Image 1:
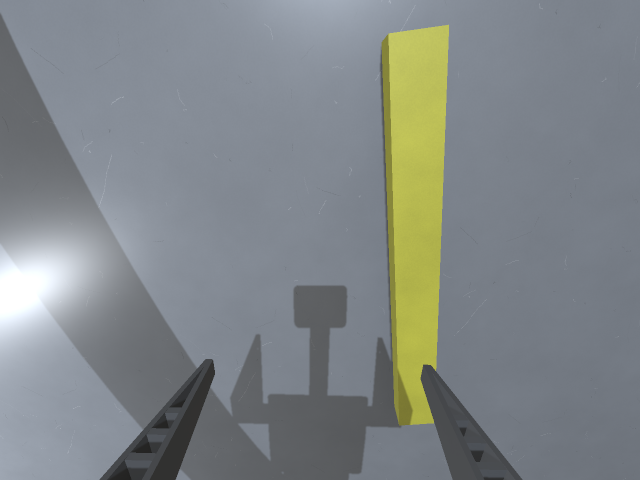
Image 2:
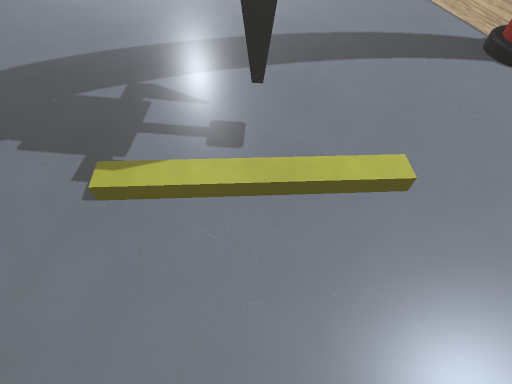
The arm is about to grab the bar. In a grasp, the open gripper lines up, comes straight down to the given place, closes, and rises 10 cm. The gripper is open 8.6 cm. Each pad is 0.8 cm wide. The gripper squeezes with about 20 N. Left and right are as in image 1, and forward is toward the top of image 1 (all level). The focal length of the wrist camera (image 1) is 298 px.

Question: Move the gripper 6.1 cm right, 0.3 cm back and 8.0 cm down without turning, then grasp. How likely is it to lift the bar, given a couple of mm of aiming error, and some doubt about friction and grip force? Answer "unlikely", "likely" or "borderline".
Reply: likely
